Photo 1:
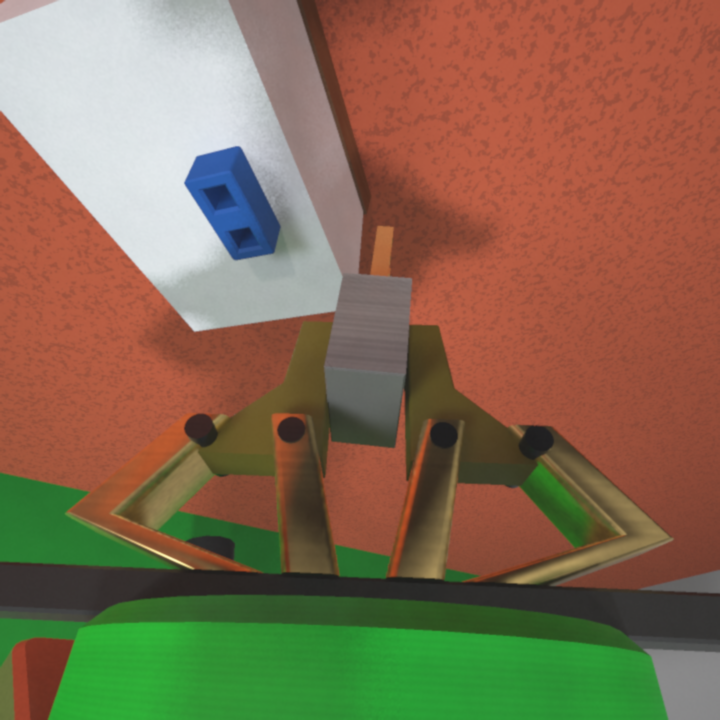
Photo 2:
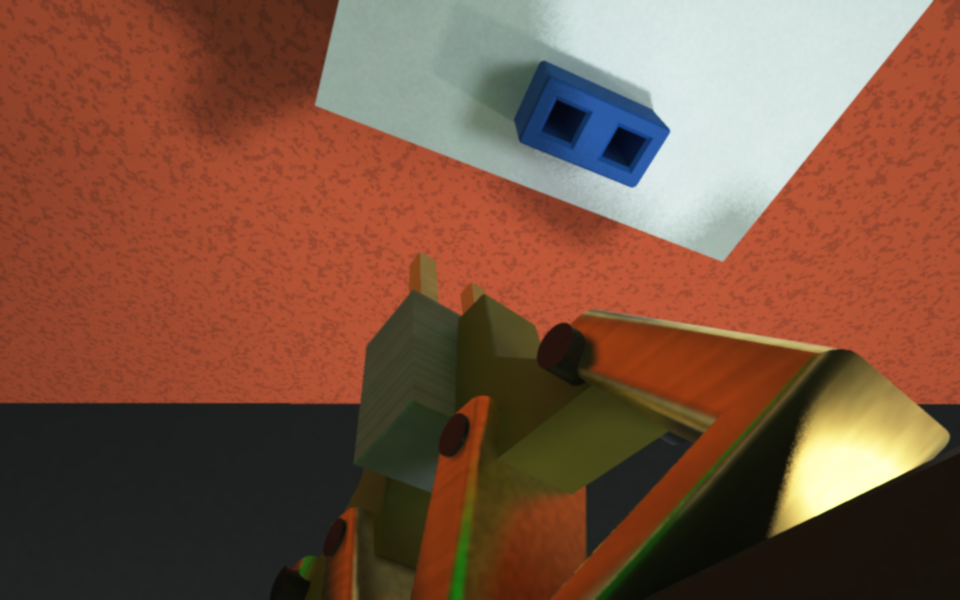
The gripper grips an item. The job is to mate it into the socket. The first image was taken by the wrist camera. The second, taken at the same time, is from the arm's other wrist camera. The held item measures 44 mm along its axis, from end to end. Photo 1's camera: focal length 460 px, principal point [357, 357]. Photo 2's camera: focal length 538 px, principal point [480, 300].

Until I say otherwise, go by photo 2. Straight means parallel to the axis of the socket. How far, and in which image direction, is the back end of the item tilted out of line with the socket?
4.3° to the right

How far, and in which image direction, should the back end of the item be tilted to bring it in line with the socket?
4.3° to the left

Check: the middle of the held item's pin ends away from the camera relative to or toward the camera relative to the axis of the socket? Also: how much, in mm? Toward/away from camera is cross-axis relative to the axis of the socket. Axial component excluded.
away, 20.4 mm

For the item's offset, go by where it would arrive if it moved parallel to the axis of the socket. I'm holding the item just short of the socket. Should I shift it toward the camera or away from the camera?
I should shift it toward the camera.

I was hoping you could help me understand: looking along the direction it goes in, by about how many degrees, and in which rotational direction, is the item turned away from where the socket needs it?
15.5° clockwise
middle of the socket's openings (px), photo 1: [232, 221]
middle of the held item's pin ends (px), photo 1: [383, 253]
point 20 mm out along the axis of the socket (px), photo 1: [211, 280]
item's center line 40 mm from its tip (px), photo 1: [366, 392]
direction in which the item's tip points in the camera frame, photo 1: [0.12, -0.78, 0.62]
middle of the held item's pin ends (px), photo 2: [448, 278]
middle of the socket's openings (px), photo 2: [594, 136]
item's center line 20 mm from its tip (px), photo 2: [454, 344]
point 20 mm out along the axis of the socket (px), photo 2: [622, 186]
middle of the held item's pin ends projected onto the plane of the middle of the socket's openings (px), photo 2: [448, 265]
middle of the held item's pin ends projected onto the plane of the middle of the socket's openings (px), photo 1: [384, 241]
